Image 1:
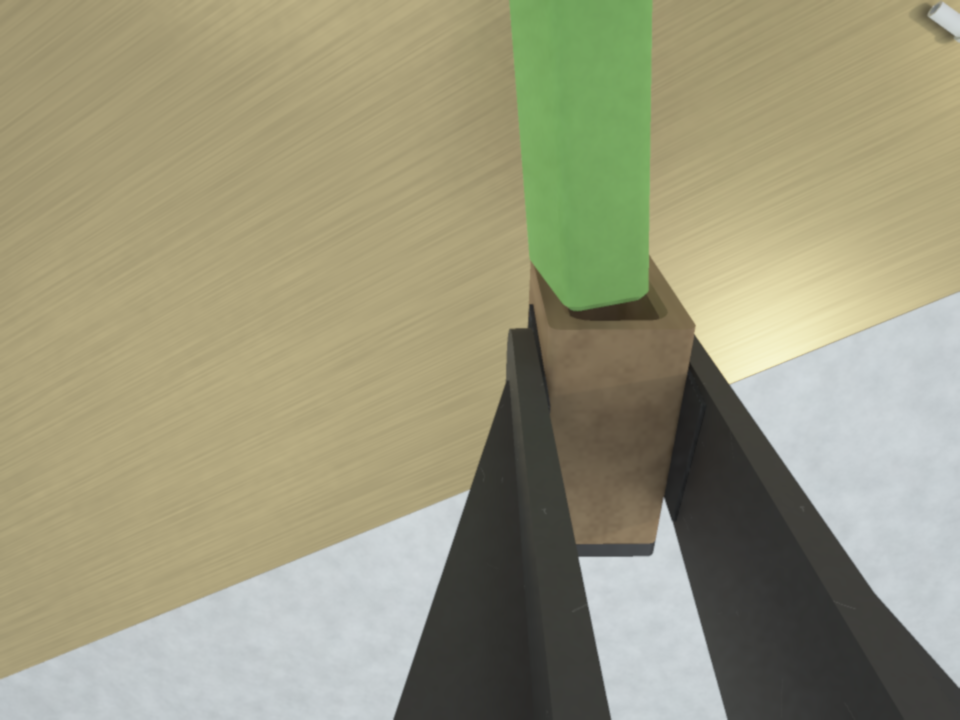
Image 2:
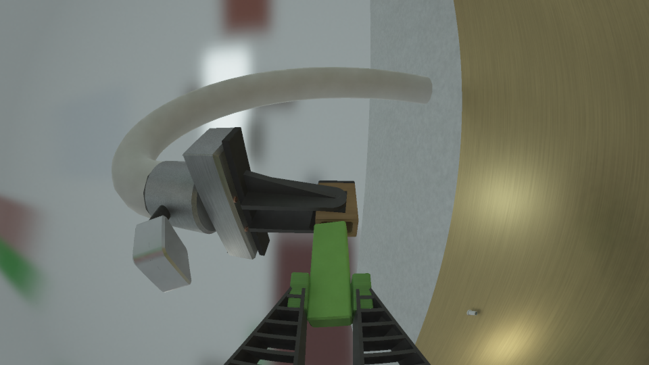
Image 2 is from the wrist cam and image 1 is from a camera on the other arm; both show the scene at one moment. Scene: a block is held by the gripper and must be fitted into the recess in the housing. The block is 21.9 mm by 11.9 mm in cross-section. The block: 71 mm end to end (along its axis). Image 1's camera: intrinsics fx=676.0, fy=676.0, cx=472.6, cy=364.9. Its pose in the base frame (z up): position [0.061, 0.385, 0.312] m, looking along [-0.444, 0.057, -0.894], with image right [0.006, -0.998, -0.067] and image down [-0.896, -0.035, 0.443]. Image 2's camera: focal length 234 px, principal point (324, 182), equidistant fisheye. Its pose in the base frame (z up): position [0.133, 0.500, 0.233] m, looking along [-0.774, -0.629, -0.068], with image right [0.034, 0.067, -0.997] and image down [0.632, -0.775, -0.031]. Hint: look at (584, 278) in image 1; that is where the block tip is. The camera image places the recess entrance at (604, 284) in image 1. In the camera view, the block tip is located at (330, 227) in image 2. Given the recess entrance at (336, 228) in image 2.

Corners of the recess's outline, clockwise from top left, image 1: (553, 257), (629, 257), (664, 317), (573, 317)
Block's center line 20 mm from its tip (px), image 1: (579, 138)
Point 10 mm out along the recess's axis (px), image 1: (610, 221)
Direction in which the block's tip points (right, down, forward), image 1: [0.11, 0.86, 0.49]
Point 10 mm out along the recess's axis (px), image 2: (336, 239)
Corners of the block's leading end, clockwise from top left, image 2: (315, 224), (344, 220), (345, 231), (318, 234)
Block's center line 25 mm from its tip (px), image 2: (330, 255)
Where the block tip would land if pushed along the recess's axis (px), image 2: (330, 224)
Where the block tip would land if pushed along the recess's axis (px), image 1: (582, 296)
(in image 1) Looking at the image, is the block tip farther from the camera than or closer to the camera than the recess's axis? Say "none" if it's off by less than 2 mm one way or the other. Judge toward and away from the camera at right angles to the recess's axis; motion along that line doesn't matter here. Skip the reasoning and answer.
Closer
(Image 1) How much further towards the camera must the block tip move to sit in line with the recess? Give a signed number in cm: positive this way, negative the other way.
-0.49
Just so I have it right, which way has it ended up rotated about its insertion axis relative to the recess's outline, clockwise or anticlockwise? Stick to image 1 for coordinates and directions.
Anticlockwise
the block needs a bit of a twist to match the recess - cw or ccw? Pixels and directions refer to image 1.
cw
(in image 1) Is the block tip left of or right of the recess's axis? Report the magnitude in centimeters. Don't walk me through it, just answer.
0.30 cm left
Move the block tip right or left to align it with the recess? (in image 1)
Right
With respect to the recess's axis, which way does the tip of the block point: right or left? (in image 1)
Right
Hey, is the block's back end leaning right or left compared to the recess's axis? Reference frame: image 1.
Left
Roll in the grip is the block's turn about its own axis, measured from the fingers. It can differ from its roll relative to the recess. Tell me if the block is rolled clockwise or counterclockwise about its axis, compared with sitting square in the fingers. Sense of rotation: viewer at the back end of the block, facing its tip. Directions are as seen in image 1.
Counterclockwise
